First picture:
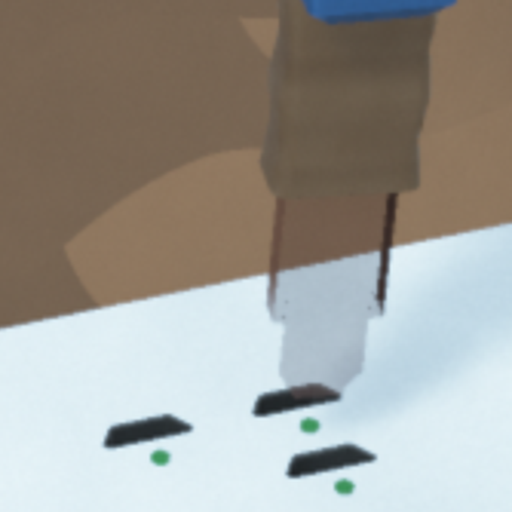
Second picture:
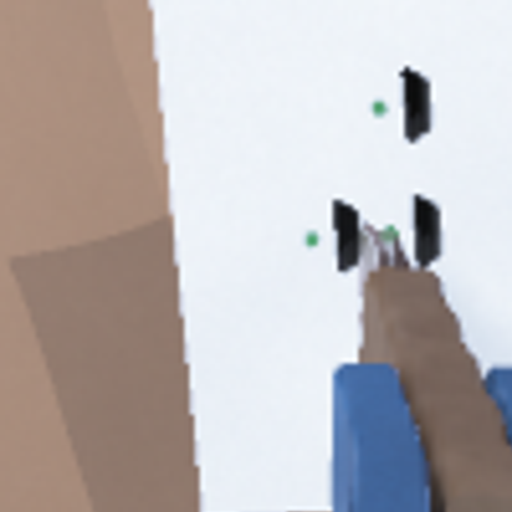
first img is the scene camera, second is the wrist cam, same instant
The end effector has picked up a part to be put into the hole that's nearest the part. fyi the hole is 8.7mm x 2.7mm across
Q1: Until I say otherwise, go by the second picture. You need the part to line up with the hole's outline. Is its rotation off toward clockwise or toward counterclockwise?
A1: It's off toward clockwise.
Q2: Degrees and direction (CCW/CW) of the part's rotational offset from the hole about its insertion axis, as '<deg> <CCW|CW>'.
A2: 8.9 CW
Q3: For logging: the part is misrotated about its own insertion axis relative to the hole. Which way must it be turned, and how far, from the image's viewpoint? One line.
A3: counterclockwise 8.9 degrees
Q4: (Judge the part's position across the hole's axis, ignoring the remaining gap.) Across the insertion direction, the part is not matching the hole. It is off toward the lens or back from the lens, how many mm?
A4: Toward the lens, 0.9 mm.
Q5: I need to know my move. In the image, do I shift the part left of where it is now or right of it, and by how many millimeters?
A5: Left of it, 1.8 mm
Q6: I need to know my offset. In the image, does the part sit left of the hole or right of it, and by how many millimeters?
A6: Right of it, 1.8 mm
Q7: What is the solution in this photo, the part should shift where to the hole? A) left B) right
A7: A
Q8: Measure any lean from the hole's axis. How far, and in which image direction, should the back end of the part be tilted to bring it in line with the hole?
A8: 3.8° to the left
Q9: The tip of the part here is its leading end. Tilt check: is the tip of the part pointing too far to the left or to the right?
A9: left
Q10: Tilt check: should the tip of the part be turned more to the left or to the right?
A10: right
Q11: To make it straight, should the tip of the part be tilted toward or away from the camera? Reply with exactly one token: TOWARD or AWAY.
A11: AWAY
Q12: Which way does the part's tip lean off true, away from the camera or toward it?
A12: Toward
